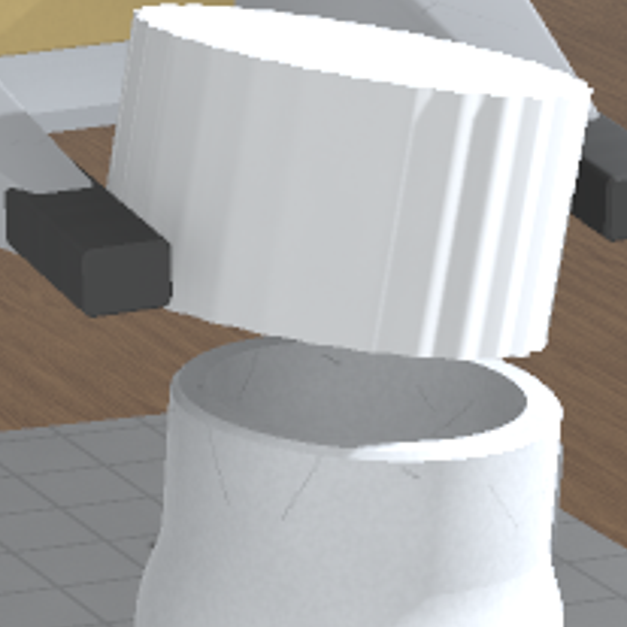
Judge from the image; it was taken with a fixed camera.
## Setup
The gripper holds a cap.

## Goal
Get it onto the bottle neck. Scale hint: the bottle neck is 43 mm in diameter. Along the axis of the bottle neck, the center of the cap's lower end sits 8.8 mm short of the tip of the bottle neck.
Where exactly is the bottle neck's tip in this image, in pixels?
[366, 389]

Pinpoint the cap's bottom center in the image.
[320, 304]

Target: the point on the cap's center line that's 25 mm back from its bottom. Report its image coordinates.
[358, 77]

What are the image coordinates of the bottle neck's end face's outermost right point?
[554, 403]

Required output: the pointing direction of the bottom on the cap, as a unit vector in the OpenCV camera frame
[-0.17, 0.95, 0.25]

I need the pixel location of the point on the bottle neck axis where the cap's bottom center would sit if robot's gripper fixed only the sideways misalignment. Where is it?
[372, 313]

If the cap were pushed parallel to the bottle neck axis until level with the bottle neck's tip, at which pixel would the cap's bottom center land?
[315, 380]

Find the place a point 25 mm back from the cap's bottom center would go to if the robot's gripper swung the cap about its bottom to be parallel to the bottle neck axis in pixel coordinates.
[335, 80]

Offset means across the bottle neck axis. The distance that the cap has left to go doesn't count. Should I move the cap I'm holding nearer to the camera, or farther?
I should move it nearer.

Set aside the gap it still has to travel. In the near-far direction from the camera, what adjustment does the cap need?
Move it nearer the camera.

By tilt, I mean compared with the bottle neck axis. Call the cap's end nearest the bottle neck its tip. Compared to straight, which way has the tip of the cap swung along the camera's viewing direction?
Toward the camera

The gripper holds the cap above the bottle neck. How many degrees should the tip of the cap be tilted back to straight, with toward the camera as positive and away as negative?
-7°

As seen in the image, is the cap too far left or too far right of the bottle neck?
Too far left

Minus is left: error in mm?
-5.7 mm

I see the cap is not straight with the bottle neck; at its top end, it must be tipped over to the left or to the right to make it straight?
It must be tipped to the left.

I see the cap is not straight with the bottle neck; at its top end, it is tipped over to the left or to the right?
It is tipped to the right.
